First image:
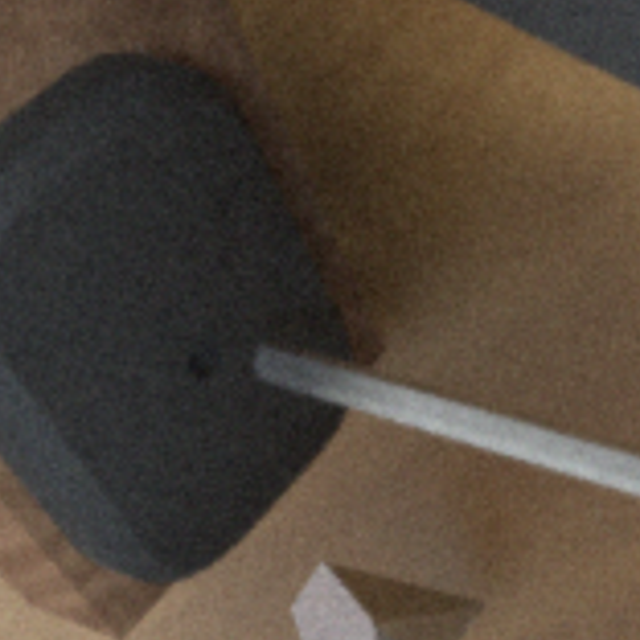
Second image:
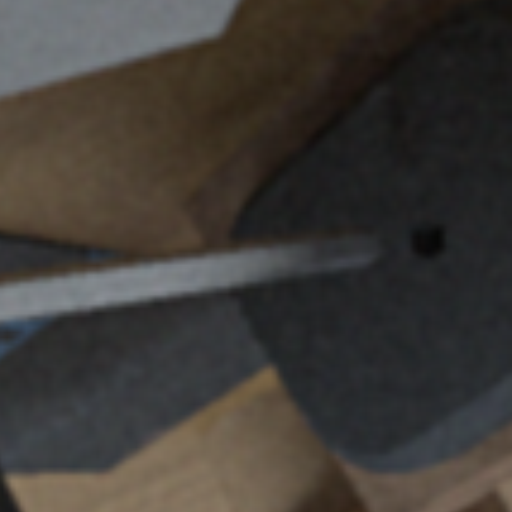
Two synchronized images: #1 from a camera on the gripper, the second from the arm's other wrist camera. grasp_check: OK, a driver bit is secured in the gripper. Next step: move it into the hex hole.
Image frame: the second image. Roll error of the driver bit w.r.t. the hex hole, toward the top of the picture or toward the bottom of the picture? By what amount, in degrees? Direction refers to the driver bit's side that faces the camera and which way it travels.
Unclear from this view: probably between 18° up and 11° down. I'd look again from closer, or from another side.
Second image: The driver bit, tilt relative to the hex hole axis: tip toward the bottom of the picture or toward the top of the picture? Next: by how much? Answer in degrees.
1° up
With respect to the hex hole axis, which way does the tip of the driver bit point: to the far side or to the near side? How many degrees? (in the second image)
2° to the near side
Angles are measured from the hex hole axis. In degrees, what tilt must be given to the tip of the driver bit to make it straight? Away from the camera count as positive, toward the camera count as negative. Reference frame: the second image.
+2°
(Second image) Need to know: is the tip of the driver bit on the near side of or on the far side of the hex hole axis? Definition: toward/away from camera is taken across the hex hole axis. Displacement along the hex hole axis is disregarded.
far side
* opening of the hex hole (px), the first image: [205, 358]
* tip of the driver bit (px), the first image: [267, 359]
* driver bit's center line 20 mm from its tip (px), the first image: [482, 424]
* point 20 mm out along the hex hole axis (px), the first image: [417, 429]
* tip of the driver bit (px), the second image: [365, 244]
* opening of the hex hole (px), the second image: [427, 239]
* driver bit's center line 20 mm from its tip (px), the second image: [188, 270]
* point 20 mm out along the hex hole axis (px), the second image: [265, 257]
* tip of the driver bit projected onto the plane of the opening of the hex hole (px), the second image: [410, 239]
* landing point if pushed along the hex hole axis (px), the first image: [206, 339]
